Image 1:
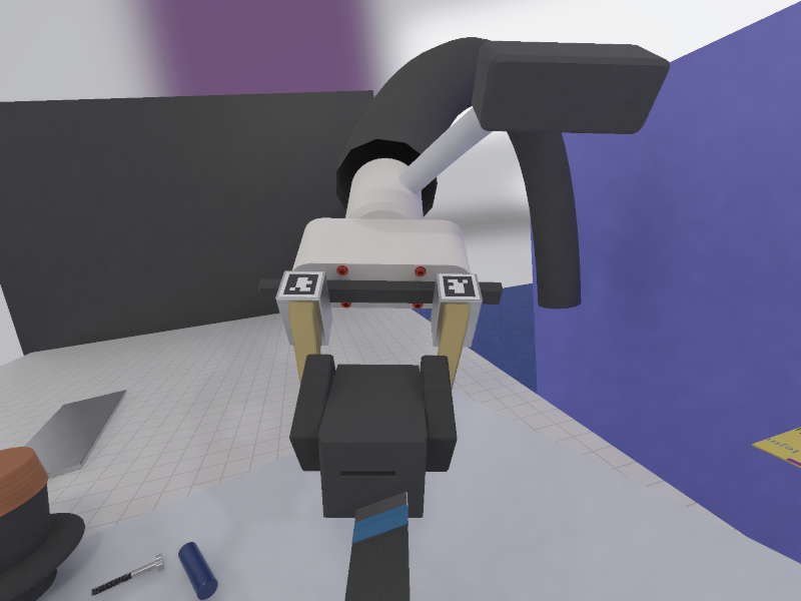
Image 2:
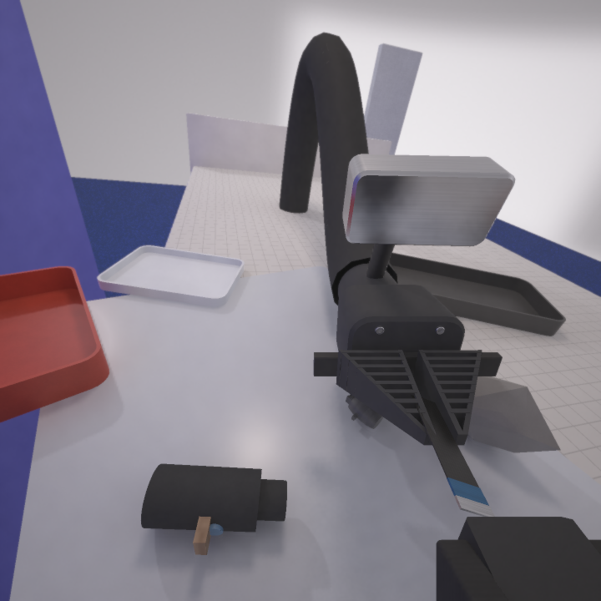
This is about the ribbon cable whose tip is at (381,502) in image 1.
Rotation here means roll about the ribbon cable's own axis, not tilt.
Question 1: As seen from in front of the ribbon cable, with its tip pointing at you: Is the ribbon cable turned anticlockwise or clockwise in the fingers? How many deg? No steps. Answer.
26° clockwise

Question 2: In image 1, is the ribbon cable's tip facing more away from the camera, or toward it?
away

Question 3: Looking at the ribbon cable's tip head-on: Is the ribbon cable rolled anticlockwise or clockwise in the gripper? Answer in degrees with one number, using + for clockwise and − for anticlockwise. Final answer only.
26
